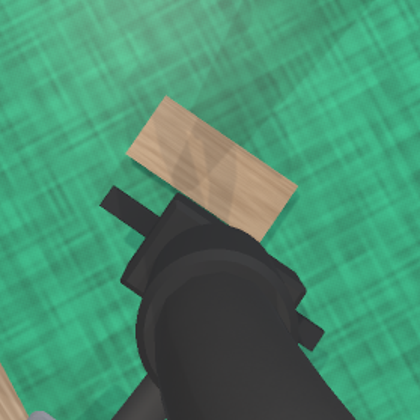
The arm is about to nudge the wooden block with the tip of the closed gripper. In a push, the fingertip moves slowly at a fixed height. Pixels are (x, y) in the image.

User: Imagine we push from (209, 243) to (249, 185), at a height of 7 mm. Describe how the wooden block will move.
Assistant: It slides, and turns counterclockwise by about 30° (seen from above).
